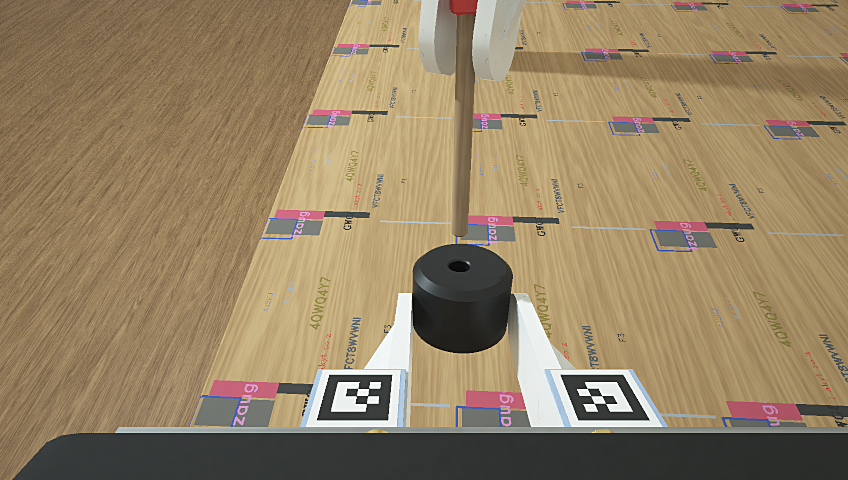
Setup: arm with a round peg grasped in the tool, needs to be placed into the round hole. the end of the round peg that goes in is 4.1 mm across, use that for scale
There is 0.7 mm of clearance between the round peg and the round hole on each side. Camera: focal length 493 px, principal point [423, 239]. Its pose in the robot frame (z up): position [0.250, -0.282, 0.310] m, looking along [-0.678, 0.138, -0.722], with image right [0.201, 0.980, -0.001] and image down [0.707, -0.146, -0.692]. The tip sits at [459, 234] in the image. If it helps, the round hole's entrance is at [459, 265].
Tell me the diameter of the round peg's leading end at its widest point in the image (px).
11 px
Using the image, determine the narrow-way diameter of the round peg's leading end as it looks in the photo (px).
5 px
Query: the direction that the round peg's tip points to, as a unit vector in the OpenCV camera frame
[0.00, 0.87, 0.49]
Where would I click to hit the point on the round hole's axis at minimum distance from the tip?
[461, 231]
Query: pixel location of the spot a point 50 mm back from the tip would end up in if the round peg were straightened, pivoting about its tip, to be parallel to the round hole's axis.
[472, 11]
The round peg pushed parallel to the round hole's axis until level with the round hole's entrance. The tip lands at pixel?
[457, 268]
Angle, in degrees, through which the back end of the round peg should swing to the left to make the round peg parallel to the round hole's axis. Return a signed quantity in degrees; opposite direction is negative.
-1
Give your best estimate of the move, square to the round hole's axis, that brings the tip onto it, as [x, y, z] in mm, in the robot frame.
[-1.1, 0.8, -0.4]
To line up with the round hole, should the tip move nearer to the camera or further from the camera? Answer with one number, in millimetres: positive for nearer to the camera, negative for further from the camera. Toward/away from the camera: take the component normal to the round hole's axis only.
-1.3
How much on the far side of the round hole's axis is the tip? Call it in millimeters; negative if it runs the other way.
-1.3
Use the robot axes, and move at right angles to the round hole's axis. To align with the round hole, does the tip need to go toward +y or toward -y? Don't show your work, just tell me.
+y
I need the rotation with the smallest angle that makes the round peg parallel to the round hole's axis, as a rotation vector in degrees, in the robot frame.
[-1, 0, 0]
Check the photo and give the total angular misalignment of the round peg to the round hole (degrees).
1 deg
